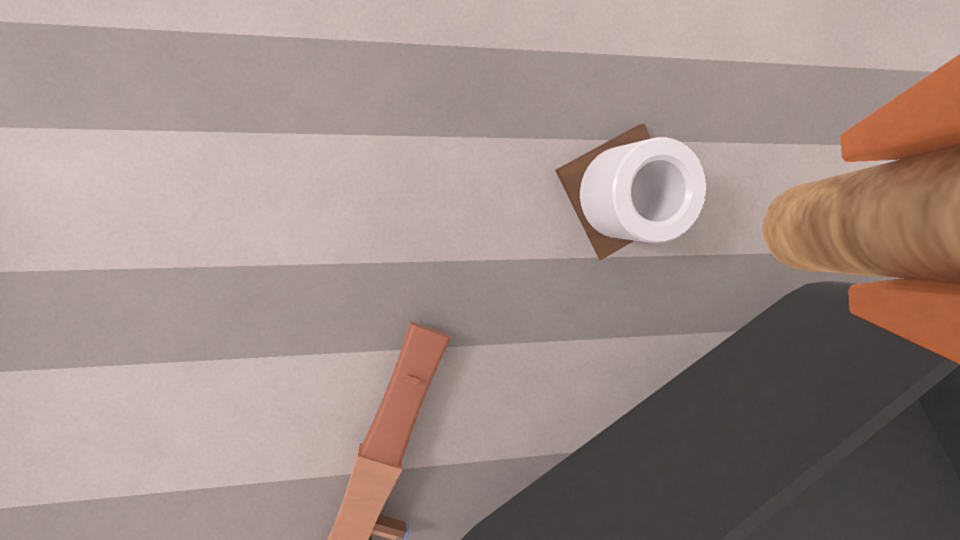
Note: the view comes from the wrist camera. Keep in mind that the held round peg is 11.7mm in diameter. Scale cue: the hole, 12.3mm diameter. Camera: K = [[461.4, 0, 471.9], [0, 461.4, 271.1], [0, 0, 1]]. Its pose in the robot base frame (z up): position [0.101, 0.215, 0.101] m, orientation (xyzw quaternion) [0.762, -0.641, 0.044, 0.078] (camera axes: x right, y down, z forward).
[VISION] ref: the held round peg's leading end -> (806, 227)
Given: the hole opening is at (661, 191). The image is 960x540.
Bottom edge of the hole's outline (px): (659, 222)
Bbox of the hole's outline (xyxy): [633, 159, 688, 221]
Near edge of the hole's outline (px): (633, 190)
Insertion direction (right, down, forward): [-0.21, -0.14, 0.97]
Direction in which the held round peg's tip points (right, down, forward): [0.15, -0.05, 0.99]
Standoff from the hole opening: 31.2 mm
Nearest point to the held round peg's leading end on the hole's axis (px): (802, 184)
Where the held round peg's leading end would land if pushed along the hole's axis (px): (666, 220)
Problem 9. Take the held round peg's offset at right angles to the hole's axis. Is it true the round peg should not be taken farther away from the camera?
Yes
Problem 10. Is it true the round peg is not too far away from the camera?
No
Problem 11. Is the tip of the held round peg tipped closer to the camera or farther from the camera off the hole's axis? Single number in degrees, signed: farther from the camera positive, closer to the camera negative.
+20.8
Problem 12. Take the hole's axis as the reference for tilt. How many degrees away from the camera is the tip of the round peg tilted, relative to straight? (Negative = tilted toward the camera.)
20.8°
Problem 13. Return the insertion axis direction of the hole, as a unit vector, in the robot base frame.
[0.07, 0.05, -1.00]
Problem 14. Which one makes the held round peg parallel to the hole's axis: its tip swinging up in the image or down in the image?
Up
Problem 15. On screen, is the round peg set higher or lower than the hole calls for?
lower
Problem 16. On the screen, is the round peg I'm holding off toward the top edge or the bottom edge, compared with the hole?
bottom
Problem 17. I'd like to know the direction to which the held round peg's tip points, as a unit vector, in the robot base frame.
[0.04, -0.31, -0.95]
